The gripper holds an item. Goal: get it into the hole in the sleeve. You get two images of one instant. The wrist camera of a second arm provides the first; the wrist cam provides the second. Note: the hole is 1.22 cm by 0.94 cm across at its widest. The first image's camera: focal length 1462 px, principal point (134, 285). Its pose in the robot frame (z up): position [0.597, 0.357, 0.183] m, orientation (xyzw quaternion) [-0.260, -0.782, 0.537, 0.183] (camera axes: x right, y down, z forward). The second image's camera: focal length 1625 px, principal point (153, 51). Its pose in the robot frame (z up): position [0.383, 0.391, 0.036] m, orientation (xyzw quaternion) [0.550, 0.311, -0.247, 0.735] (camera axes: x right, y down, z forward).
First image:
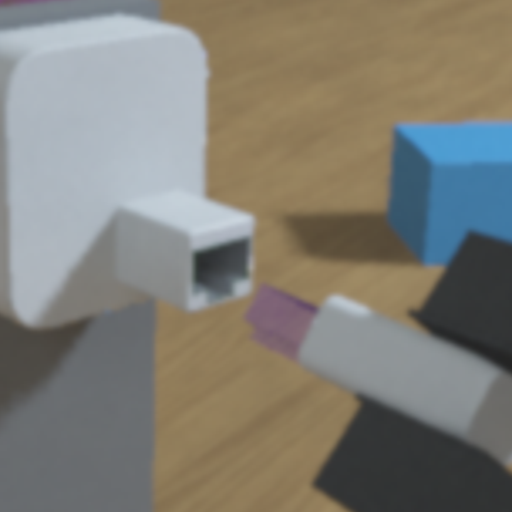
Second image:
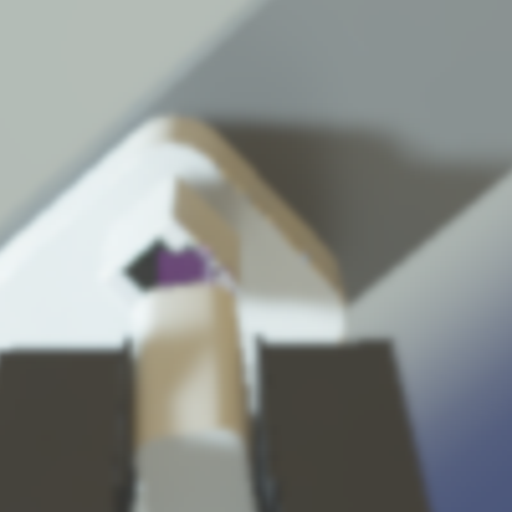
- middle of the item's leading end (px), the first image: (273, 313)
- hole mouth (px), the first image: (221, 264)
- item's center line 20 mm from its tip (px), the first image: (360, 353)
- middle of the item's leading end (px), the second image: (191, 287)
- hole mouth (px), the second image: (170, 285)
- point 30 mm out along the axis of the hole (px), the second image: (162, 383)
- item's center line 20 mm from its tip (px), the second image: (193, 361)
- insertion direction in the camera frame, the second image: [0.04, -0.25, 0.97]
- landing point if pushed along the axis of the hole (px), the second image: (193, 255)
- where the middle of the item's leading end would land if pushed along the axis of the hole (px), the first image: (225, 292)

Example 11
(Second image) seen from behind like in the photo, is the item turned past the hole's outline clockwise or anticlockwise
clockwise

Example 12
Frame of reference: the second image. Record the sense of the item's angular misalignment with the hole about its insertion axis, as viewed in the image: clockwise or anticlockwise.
clockwise

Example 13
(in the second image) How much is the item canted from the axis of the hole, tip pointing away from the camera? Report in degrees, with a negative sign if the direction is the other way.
-2

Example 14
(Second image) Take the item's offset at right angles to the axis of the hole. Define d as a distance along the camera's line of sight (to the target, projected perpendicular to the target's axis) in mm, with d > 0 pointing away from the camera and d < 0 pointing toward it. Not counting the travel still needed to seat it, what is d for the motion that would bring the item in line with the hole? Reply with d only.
4.6

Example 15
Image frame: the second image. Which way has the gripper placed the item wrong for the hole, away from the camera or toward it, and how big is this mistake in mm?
Toward the camera, 4.6 mm.
